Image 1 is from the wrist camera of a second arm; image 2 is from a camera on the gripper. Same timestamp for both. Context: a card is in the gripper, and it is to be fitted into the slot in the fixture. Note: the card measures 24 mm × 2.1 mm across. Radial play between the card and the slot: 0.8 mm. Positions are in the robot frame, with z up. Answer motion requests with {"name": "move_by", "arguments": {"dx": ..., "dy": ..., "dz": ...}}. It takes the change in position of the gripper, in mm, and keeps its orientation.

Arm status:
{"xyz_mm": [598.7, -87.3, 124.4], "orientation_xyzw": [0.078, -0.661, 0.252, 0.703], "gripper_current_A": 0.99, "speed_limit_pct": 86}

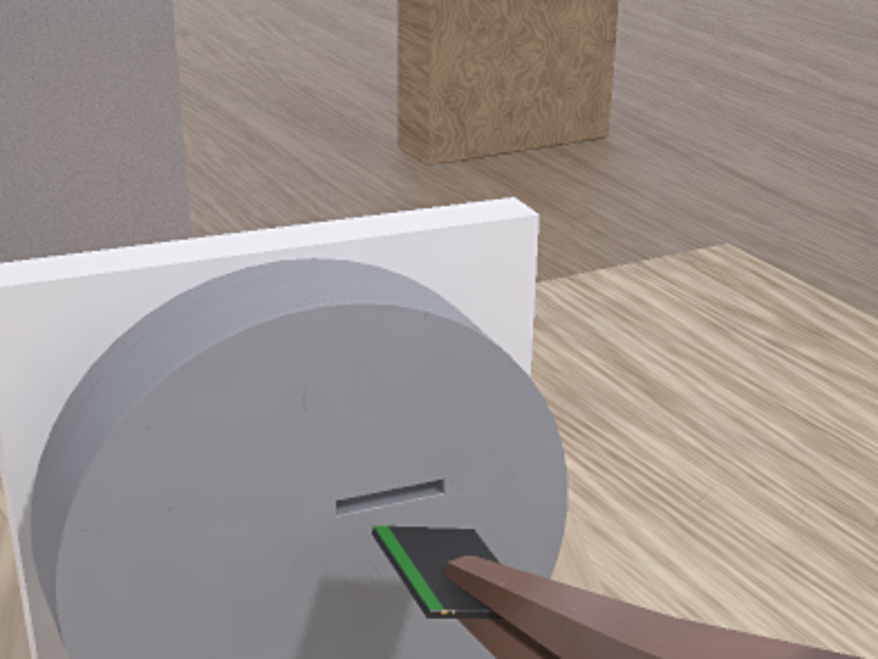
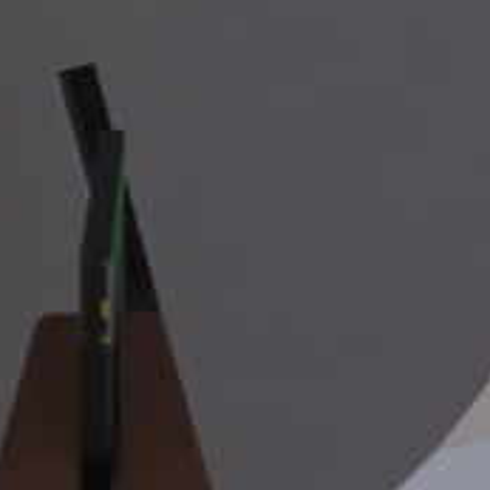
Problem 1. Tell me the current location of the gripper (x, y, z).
[598.7, -87.3, 124.4]
